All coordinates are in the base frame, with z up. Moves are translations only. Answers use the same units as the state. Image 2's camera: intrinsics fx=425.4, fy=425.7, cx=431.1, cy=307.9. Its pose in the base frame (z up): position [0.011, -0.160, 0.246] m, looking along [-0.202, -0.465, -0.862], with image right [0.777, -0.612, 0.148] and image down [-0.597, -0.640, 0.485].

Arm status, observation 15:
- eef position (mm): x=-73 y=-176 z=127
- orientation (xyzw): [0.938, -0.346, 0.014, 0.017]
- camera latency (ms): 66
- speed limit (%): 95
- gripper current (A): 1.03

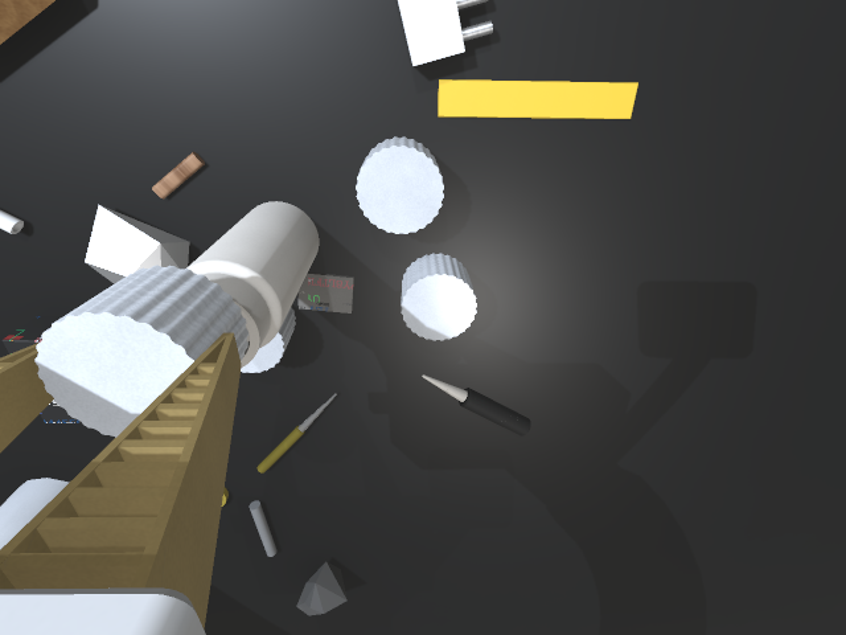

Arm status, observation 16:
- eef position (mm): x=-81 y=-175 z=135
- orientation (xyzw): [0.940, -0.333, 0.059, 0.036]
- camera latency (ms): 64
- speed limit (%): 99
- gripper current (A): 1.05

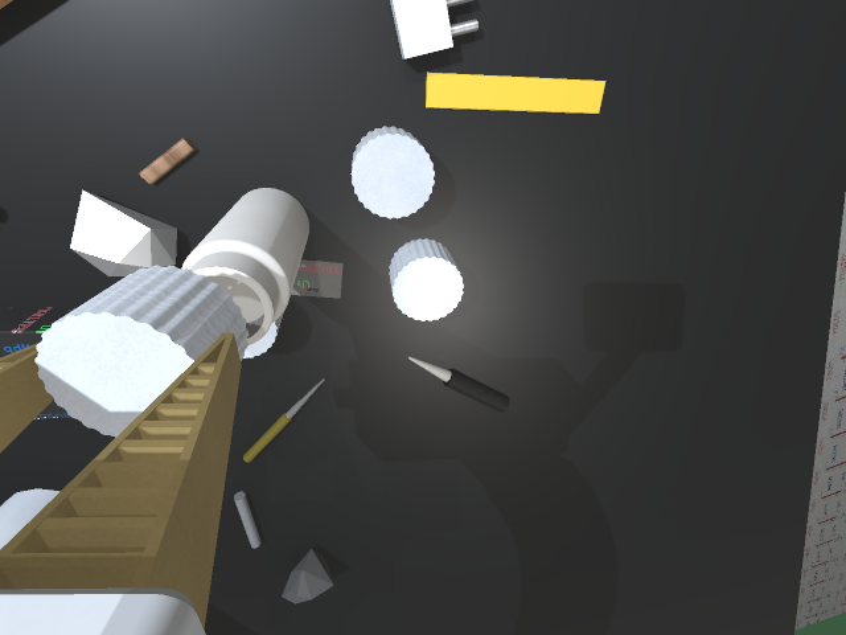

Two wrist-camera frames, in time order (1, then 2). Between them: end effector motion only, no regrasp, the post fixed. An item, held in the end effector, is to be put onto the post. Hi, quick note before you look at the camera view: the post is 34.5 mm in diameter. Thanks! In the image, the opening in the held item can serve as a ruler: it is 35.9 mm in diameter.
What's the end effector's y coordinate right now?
-175
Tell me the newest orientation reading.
[0.940, -0.333, 0.059, 0.036]
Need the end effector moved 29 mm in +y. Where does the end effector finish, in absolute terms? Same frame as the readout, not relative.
x=-81 y=-146 z=135
